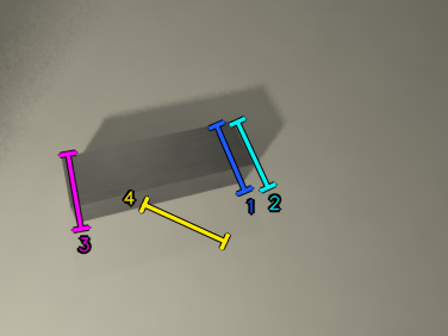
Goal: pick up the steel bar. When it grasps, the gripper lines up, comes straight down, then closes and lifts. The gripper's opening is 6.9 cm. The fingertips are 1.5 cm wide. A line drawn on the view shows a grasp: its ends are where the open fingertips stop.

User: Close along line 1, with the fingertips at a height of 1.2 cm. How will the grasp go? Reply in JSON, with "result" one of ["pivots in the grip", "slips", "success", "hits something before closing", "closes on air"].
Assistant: {"result": "pivots in the grip"}
